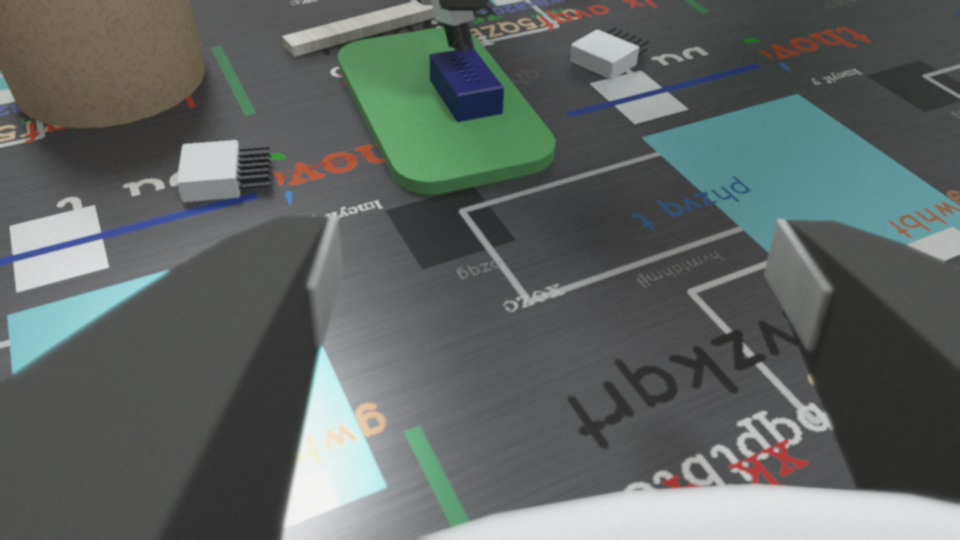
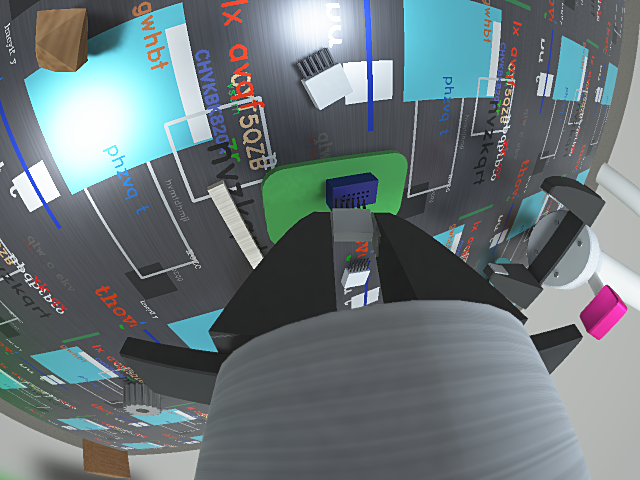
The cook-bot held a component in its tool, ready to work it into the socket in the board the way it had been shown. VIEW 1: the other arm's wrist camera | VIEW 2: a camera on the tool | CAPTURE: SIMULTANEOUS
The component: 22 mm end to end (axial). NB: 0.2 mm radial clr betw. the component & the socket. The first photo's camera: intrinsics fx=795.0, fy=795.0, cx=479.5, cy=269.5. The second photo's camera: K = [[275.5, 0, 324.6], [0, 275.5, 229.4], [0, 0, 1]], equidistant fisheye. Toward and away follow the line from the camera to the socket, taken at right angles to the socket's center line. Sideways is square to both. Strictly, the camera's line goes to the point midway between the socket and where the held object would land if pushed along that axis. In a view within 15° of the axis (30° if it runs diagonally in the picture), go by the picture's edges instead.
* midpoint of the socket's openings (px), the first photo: (465, 69)
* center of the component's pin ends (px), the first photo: (461, 48)
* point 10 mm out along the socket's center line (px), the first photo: (466, 36)
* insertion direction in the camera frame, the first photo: [-0.02, 0.73, 0.69]
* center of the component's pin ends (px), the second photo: (349, 201)
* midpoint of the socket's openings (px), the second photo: (355, 196)
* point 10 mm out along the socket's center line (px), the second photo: (365, 207)
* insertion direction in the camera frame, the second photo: [-0.35, -0.60, 0.72]
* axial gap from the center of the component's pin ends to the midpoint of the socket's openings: 3.8 mm
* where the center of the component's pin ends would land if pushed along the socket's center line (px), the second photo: (346, 197)
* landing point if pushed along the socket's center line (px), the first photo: (461, 60)

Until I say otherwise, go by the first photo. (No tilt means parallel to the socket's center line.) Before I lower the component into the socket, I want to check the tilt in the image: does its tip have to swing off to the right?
No

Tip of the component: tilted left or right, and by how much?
Right by 14°

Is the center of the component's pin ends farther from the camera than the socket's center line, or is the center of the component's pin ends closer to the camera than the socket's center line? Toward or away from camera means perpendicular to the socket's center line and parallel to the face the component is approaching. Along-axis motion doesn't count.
farther

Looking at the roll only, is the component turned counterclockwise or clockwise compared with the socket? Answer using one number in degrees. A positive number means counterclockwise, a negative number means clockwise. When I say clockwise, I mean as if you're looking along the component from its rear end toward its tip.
1

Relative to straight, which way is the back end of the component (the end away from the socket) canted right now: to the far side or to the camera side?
Far side

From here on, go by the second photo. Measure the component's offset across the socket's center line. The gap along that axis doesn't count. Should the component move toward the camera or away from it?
away

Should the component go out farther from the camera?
Yes

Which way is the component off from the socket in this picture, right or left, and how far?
Left, 3.8 mm
